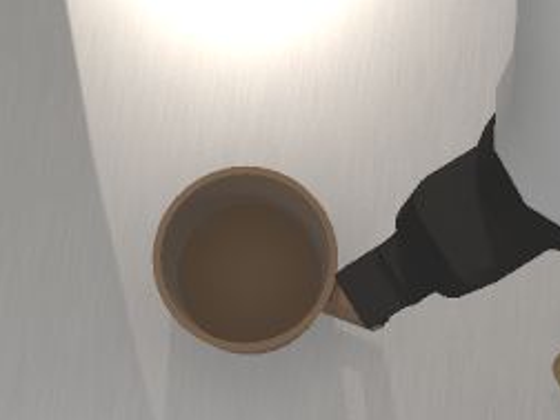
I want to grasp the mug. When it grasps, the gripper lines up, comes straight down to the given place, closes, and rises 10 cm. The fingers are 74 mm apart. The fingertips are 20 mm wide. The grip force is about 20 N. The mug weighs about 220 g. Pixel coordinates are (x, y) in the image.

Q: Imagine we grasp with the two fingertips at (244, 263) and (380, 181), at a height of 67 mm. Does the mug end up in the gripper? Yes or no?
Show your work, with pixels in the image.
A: Way in: clear.
The fingers overlap it by 19 mm from their tips.
Width at the pads: 4 mm
Once gripped, the pads press on it about 10° from head-on.
Weight: about 220 g
Center of mass: (259, 272), 35 mm horizontally from the middle of where it's gripped
The pads can hold that.
Answer: Yes
